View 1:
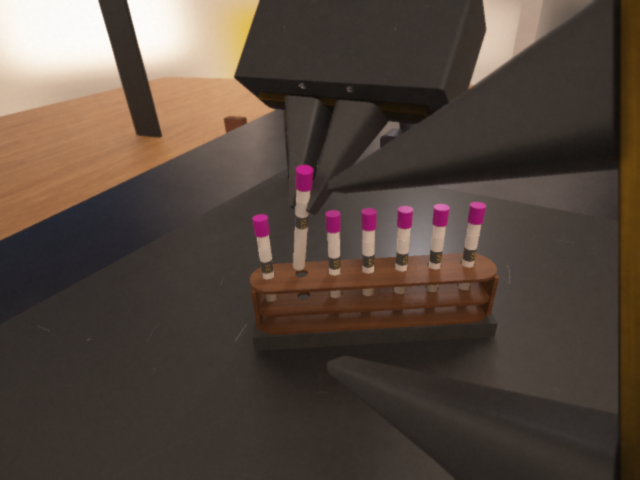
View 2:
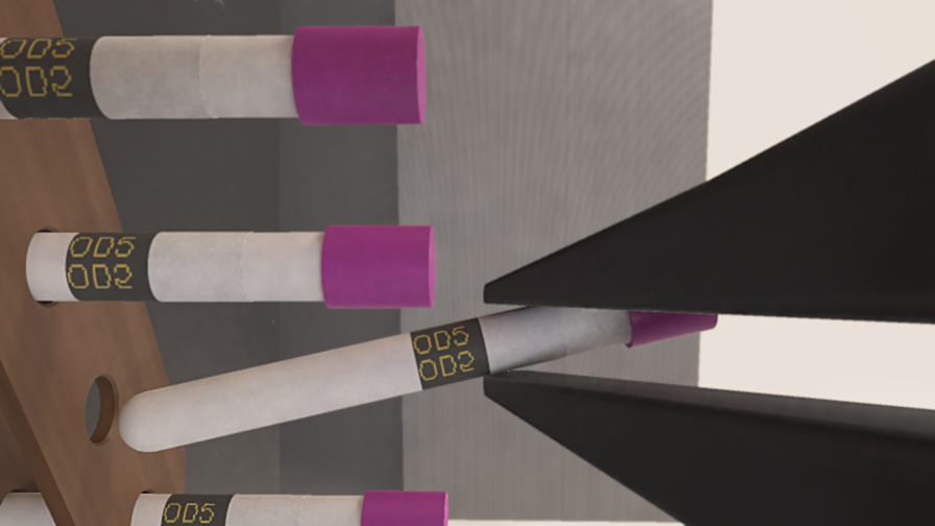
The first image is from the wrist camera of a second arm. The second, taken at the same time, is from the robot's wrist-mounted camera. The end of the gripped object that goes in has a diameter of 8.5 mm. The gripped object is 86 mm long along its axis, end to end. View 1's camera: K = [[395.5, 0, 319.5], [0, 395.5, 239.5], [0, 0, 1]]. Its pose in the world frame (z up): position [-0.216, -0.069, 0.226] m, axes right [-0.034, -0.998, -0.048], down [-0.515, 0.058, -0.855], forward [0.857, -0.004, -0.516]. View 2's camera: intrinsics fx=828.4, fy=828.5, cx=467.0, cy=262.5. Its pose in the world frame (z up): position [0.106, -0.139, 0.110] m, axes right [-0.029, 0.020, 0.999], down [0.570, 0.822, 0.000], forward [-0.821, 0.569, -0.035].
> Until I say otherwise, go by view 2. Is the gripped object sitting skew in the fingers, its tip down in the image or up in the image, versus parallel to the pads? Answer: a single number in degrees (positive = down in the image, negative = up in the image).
12
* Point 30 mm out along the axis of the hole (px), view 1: [298, 238]
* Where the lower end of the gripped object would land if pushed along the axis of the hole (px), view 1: [299, 271]
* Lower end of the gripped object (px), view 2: [120, 428]
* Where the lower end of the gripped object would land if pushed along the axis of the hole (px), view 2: [101, 427]
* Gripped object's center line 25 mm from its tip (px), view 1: [300, 244]
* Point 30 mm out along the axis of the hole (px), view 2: [312, 410]
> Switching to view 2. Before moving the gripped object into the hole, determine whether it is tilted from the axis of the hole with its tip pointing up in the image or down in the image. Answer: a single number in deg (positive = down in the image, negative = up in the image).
13
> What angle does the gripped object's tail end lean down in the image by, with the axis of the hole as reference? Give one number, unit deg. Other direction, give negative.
-13
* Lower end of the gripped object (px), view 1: [298, 268]
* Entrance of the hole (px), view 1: [301, 273]
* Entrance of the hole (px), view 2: [102, 409]
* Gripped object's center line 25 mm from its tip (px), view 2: [295, 388]
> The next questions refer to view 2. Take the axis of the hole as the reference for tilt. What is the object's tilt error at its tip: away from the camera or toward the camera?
The tip is off by 4° toward the camera.
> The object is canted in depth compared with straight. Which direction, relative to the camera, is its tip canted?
Toward the camera
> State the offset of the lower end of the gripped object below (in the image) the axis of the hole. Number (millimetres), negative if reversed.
3
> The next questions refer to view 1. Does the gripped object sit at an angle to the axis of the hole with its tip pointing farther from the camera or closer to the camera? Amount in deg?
12 degrees farther
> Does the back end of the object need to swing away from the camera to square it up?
Yes
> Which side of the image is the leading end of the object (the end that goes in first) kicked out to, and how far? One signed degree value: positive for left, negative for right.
6°
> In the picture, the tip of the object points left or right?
left
